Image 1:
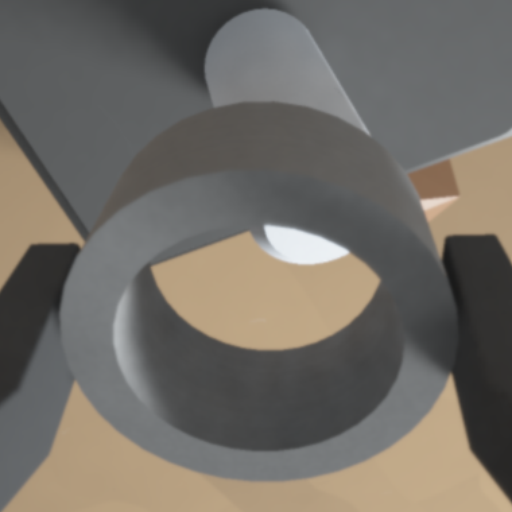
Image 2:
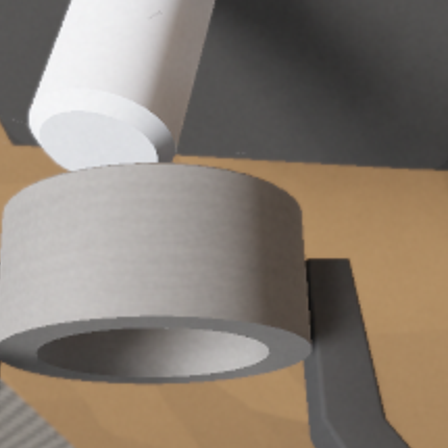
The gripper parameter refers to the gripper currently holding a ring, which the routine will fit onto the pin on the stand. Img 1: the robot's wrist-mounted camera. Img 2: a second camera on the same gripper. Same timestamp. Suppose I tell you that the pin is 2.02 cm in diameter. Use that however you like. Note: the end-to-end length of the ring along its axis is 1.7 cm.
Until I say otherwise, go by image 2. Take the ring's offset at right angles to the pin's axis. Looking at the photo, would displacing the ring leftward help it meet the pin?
Yes
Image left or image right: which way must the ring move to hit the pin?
Image left
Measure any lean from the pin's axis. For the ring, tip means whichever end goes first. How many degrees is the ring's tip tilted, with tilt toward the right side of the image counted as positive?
-14°
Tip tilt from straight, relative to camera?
9° toward the camera.
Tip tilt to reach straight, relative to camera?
9° away from the camera.
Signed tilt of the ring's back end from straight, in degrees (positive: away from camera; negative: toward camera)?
+9°
